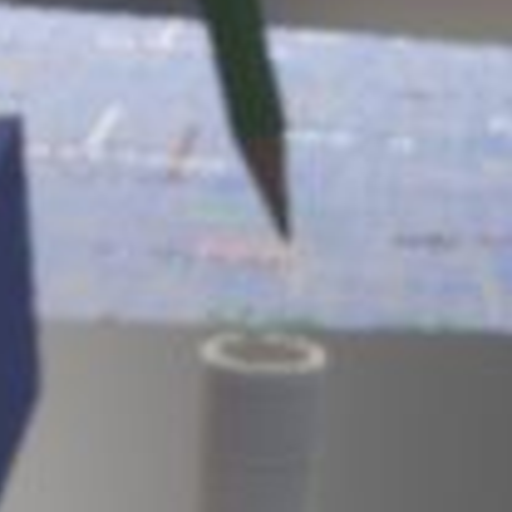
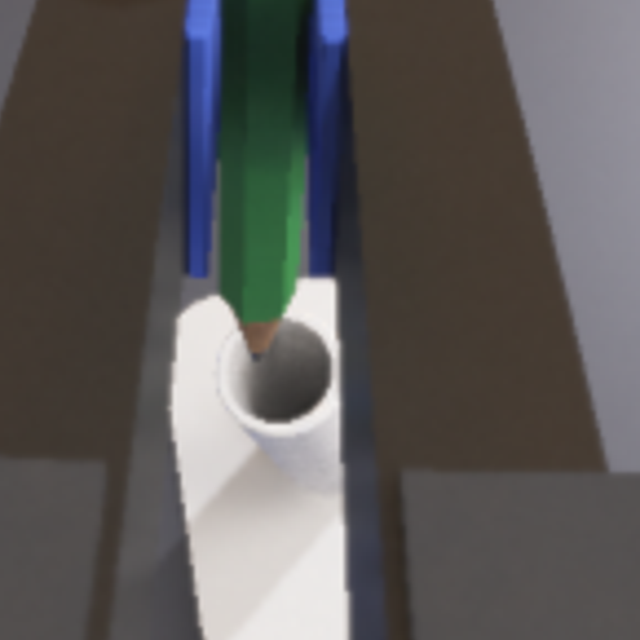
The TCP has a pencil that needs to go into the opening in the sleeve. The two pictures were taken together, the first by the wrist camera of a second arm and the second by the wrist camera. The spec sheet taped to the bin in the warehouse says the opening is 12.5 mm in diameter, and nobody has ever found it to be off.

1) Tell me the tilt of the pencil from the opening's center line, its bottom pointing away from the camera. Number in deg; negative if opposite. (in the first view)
-10

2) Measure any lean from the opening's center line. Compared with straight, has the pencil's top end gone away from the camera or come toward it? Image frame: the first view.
Away

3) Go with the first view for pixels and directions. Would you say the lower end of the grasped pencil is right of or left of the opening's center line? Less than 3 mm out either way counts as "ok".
ok

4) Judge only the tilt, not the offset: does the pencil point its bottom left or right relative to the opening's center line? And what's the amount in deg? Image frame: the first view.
right, 17 degrees

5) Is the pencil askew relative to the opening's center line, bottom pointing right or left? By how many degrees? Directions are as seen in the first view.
right, 17 degrees

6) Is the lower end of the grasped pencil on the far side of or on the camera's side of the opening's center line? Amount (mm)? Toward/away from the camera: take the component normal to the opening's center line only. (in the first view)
camera's side, 0.4 mm

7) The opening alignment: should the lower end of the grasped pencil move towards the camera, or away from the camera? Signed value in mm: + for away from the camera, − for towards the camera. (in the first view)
0.4
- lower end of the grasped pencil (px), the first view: (286, 243)
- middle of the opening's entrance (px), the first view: (264, 352)
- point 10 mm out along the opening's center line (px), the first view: (269, 273)
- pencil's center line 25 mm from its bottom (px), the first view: (237, 39)
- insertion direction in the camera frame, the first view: [-0.08, 0.96, 0.27]
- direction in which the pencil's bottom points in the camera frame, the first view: [0.23, 0.97, 0.11]
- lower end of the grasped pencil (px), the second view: (256, 359)
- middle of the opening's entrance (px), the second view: (279, 370)
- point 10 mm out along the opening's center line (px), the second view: (265, 351)
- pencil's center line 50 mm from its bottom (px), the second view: (265, 55)
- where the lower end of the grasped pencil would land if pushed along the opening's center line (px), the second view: (276, 385)
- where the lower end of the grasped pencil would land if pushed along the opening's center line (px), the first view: (278, 353)

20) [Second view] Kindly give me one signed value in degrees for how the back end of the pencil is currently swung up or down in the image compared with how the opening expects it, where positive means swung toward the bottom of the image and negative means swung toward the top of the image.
-17°
